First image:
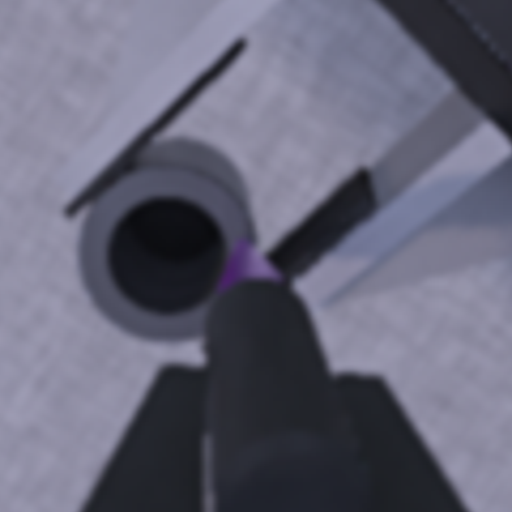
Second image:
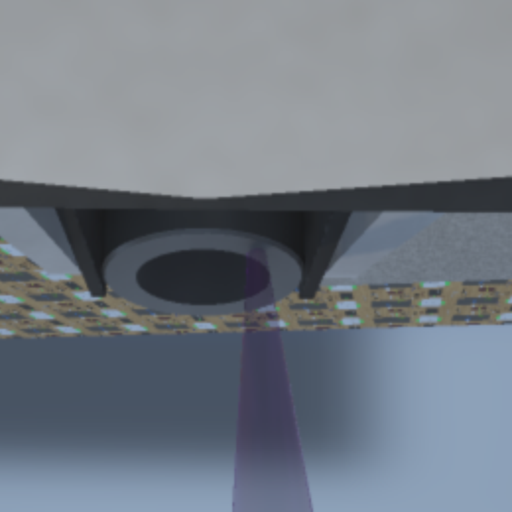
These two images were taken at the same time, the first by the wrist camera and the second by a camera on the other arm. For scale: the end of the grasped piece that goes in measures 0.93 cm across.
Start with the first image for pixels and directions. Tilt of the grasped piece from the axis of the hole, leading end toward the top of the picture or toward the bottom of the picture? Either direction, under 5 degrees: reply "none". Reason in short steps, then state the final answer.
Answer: Leading end at x=243, y=245
50 mm back along its center line: x=268, y=380
If it were straight, that would be at x=256, y=357
The difference has a component of 23.9 px toward the bottom of the picture
At about 11.97 px/mm, that's 23.9 / 11.97 = 2.0 mm
Its back end leans asin(2.0 / 50) = 2° that way, so its leading end points toward the top of the picture
=> none

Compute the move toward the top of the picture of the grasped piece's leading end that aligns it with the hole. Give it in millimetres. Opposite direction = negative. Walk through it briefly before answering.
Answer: Leading end at x=243, y=245, hole at x=167, y=256
Gap along the axis ≈ 0.4 mm
Pushed straight in, it lands at x=242, y=244
Its miss has a component of 10.6 px toward the top of the picture
Scale that way ≈ 8.04 px/mm
Offset = 10.6 / 8.04 = 1.3 mm
=> -1.3
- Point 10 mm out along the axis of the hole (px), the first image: x=163, y=272
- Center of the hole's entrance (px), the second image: x=203, y=279
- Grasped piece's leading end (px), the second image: x=256, y=252
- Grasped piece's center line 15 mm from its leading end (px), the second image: x=265, y=392
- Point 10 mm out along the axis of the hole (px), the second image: x=202, y=364
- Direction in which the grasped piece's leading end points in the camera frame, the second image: [-0.04, -0.96, 0.28]
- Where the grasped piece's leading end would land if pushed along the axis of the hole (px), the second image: x=256, y=248

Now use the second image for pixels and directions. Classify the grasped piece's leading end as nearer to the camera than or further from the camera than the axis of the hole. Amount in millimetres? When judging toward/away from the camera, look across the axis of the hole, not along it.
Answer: Nearer, 7.4 mm

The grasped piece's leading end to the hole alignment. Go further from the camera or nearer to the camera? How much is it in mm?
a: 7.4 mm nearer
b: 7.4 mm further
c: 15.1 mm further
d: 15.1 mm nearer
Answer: b
